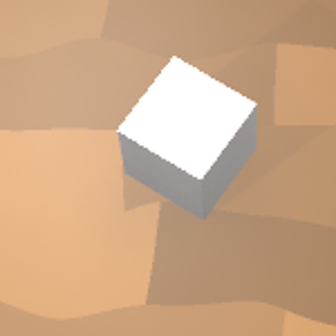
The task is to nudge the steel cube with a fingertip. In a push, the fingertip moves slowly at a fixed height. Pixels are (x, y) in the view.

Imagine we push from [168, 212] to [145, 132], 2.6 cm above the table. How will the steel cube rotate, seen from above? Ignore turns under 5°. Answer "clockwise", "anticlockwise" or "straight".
clockwise
